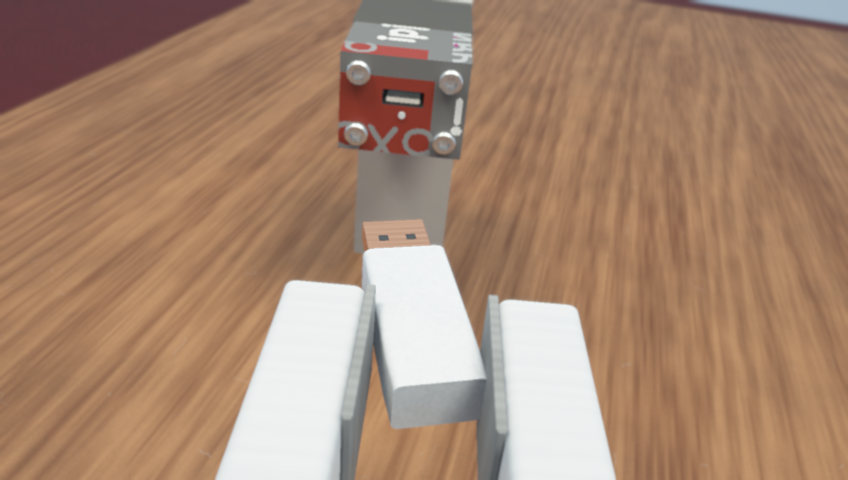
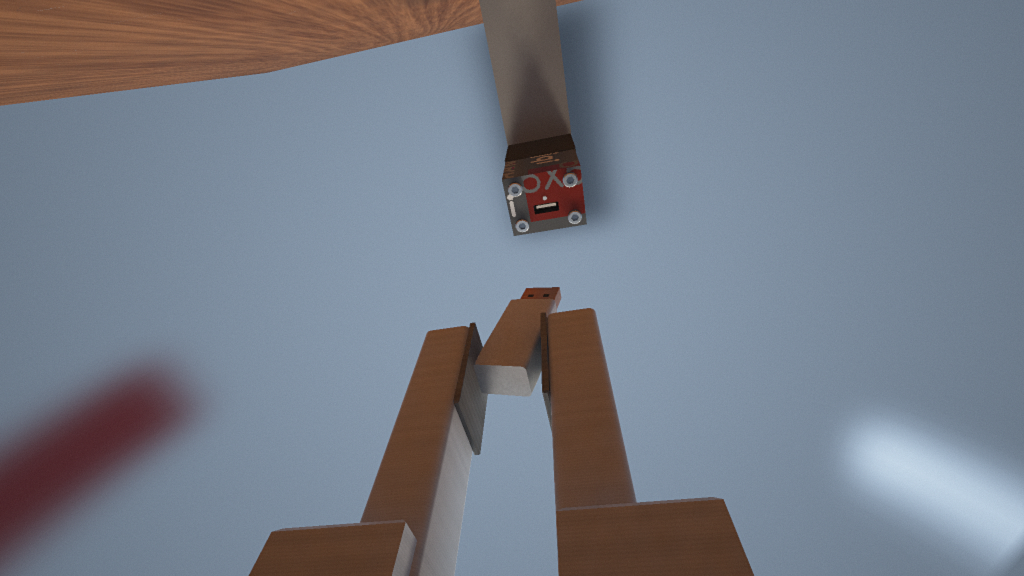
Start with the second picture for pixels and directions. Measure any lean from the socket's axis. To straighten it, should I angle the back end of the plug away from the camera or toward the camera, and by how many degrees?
Away from the camera, 3 degrees

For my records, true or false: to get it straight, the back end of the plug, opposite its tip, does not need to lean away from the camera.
False

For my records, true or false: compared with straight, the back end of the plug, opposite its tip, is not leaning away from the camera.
True

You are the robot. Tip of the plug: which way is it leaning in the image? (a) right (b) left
a

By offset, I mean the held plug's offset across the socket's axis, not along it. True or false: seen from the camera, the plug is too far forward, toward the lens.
False

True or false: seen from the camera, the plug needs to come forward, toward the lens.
True

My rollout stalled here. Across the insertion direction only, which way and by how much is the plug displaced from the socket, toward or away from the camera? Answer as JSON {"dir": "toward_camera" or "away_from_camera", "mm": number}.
{"dir": "away_from_camera", "mm": 1.5}

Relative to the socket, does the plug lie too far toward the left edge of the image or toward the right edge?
It lies too far toward the left edge.
